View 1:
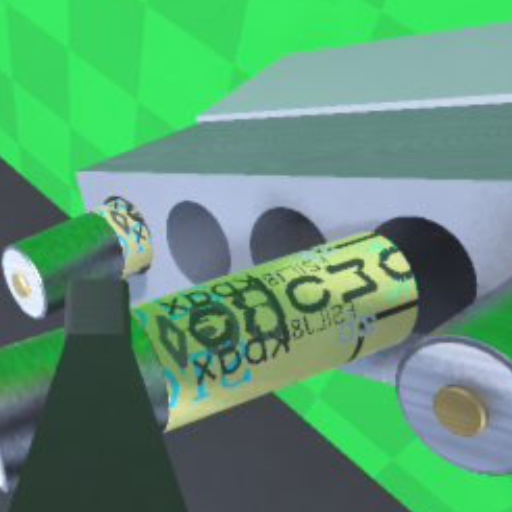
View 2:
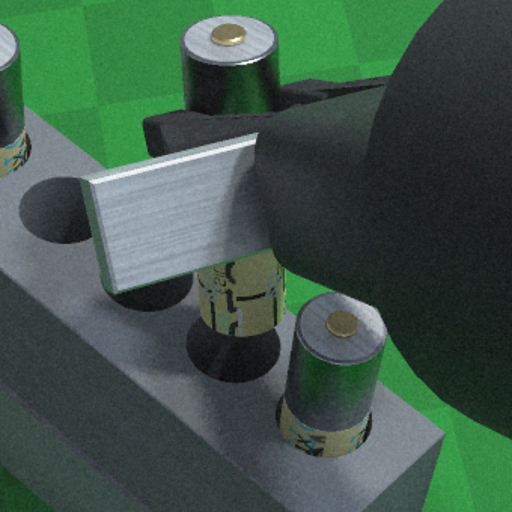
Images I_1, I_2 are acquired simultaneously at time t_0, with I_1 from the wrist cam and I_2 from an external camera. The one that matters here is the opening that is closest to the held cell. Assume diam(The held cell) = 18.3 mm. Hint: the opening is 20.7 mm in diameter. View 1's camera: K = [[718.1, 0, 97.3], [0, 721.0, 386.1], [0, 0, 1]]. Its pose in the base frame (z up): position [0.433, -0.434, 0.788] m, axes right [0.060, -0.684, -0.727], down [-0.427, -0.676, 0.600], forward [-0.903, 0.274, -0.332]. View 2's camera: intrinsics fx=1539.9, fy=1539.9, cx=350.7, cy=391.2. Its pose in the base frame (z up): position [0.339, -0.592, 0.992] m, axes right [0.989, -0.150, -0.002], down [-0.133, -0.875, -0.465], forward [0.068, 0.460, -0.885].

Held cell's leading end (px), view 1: [375, 289]
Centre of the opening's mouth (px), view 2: [233, 344]
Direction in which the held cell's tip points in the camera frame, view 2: [-0.01, 0.74, 0.68]
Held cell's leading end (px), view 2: [243, 309]
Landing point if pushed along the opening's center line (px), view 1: [414, 264]
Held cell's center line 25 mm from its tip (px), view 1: [239, 337]
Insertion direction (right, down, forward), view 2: [-0.13, 0.58, 0.80]

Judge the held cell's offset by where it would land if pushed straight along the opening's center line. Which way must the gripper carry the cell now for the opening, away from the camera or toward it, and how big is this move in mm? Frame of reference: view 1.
Away from the camera, 1.2 mm.

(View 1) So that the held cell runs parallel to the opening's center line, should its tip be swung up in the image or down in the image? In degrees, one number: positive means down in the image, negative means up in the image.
-11

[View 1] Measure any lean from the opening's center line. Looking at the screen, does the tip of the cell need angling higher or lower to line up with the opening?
Higher

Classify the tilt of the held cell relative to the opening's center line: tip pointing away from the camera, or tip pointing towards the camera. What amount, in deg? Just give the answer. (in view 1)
8° towards
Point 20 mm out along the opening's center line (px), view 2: [239, 285]
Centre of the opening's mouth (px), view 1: [415, 277]
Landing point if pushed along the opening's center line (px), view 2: [240, 339]
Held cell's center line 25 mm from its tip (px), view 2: [238, 214]

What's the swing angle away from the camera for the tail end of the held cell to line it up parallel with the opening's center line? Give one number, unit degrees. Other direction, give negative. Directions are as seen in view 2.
-11

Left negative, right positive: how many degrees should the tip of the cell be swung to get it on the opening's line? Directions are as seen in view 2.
-7°

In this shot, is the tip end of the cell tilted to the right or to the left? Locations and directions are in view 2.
It's tilted to the right.
